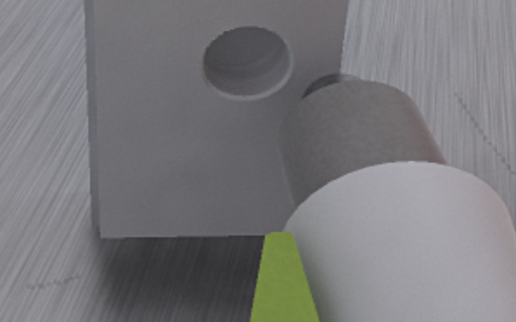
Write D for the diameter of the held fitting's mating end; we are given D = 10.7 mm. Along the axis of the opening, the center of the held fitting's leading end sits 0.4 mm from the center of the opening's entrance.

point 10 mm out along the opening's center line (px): [261, 118]
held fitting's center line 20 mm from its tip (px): [384, 223]
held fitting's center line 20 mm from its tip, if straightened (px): [384, 225]
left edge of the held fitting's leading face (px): [301, 110]
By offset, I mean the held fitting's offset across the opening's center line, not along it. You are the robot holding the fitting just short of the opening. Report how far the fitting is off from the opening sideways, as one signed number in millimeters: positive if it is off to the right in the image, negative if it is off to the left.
+10.3 mm
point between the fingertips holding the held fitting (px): [400, 250]
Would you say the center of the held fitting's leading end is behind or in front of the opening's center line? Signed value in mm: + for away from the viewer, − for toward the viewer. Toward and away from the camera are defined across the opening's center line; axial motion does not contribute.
10.2
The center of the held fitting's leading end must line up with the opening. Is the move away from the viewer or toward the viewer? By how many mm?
toward, 10.2 mm
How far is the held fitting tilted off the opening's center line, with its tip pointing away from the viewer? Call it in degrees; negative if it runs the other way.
1
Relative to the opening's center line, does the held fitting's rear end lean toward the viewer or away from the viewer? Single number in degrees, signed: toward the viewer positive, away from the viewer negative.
1
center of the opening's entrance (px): [247, 64]
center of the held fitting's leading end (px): [336, 101]
